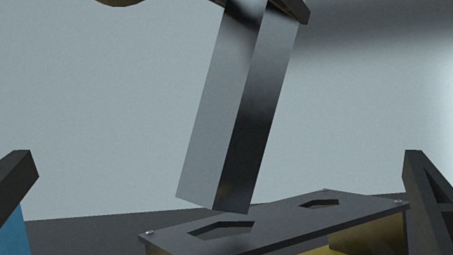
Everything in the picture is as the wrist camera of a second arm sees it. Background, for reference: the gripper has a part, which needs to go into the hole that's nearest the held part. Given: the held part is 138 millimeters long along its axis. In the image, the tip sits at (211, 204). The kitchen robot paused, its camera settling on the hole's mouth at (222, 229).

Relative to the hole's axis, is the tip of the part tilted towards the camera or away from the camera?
Towards
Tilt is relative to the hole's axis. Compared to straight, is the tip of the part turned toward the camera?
Yes
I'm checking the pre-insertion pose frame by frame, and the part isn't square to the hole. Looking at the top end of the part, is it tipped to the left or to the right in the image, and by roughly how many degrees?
To the right, about 23°
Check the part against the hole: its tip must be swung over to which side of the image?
Right
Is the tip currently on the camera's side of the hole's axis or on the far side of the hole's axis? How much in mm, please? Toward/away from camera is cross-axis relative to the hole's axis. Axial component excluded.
Unclear from this view: somewhere between 9.0 mm to the camera's side and 1.0 mm to the far side. A closer look or another angle would help.
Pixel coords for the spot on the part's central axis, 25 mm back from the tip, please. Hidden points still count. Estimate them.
(223, 160)
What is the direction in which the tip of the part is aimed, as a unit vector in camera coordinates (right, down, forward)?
[-0.27, 0.96, 0.05]
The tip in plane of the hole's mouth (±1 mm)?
No
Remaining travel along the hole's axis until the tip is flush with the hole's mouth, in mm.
15.8 mm
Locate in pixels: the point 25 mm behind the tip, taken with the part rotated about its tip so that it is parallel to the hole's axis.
(205, 159)
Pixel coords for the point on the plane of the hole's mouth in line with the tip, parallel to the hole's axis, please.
(215, 232)
